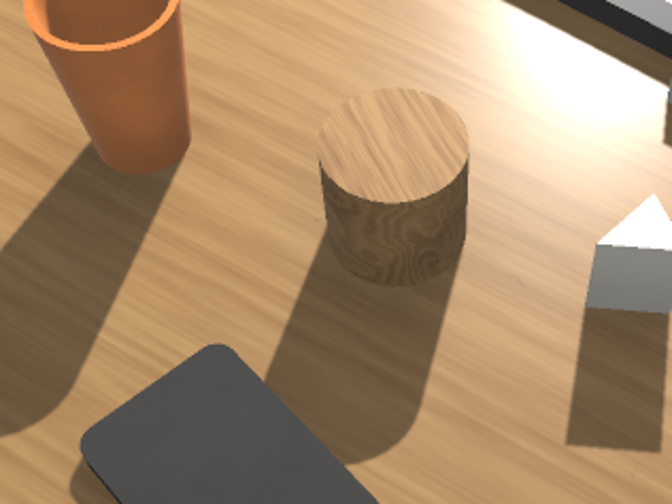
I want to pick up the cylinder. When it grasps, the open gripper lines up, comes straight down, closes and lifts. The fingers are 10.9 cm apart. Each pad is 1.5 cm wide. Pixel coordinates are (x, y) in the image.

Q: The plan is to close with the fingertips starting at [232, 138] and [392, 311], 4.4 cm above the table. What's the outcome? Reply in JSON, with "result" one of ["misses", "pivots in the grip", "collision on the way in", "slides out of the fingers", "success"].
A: {"result": "misses"}
